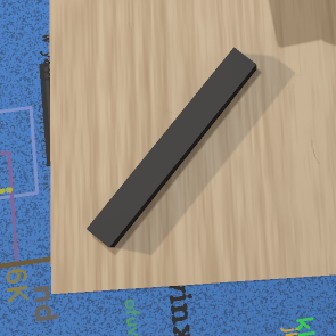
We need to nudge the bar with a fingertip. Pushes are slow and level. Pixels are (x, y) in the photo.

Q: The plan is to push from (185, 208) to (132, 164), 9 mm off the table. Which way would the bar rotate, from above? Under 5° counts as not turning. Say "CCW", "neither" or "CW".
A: CW
